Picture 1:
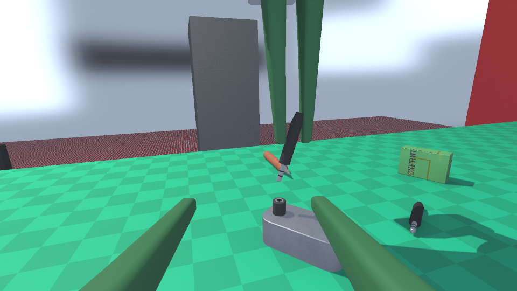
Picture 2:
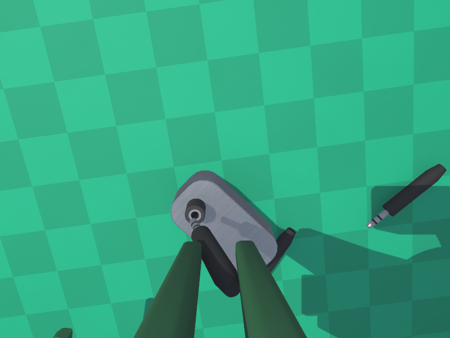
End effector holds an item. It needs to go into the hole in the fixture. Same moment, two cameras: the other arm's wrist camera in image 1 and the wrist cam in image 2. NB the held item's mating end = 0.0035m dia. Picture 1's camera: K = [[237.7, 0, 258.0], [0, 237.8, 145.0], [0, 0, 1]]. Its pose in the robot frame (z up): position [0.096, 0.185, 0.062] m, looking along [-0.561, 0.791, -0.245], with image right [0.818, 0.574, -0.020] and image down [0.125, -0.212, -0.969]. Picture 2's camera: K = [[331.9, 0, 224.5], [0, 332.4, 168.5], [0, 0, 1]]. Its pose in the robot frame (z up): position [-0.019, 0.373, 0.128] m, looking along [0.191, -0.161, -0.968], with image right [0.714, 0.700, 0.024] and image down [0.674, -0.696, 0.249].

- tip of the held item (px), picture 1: (278, 181)
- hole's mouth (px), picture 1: (279, 200)
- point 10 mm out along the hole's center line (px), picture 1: (279, 187)
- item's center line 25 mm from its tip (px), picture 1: (288, 148)
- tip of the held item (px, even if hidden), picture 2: (193, 221)
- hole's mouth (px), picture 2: (194, 215)
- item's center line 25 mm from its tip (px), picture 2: (208, 247)
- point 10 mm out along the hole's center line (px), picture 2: (193, 223)
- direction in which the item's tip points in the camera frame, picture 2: [-0.31, -0.24, 0.92]
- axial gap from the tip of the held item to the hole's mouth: 13.7 mm
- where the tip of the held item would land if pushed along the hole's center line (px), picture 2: (195, 209)
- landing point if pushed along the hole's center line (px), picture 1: (278, 198)

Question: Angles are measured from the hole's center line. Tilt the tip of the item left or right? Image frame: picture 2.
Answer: Right

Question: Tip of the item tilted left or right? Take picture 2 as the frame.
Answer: Left

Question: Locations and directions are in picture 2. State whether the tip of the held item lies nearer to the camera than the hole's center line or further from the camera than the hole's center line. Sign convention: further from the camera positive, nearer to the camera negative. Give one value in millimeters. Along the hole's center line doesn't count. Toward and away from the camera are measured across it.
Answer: -2.8

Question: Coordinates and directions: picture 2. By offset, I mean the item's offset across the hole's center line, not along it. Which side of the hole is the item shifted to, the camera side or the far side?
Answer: The camera side, 2.8 mm.

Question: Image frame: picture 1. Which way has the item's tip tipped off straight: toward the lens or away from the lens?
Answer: Toward the lens, by 4°.

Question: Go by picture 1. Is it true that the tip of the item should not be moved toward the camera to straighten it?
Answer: Yes
